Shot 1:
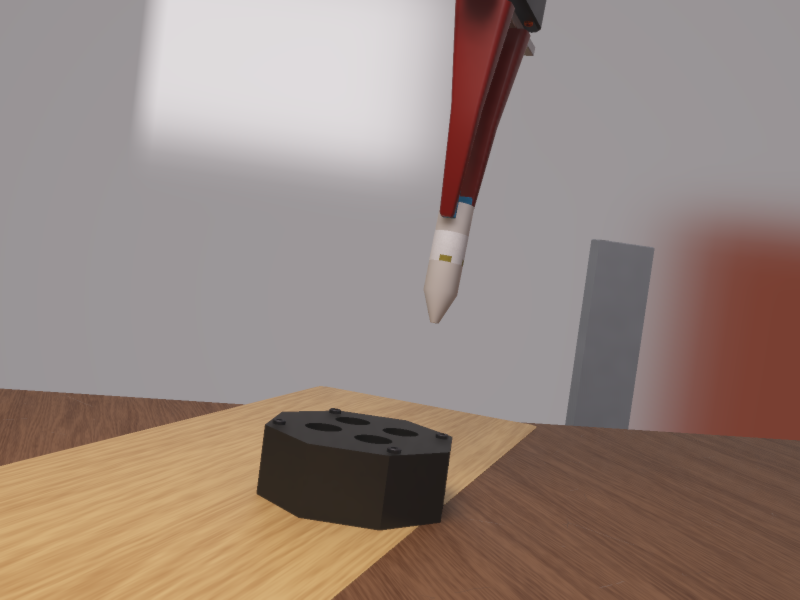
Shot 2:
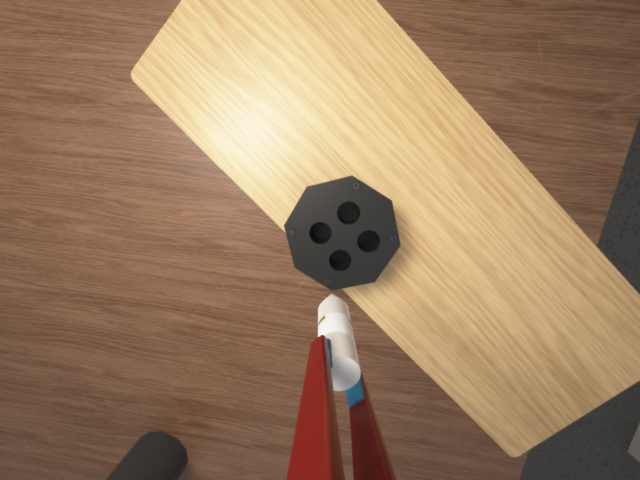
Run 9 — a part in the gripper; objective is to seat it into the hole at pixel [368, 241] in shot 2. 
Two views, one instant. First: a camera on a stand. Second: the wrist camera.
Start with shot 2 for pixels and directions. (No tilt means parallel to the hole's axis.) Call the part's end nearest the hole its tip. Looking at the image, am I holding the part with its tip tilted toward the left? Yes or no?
Yes

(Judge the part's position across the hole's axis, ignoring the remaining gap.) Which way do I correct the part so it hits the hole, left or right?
right

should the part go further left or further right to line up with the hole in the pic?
further right

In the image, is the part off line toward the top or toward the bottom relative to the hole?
Toward the bottom

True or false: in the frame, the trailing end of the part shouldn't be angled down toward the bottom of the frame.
True
